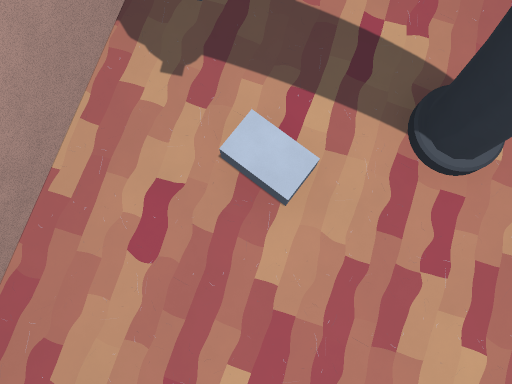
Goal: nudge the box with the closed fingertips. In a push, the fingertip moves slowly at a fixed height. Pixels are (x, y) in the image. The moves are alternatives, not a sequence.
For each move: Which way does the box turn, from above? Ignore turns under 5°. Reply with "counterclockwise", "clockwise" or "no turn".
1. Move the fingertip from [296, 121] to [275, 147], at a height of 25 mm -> no turn
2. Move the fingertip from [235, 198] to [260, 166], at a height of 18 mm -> no turn
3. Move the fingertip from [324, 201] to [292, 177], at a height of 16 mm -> no turn
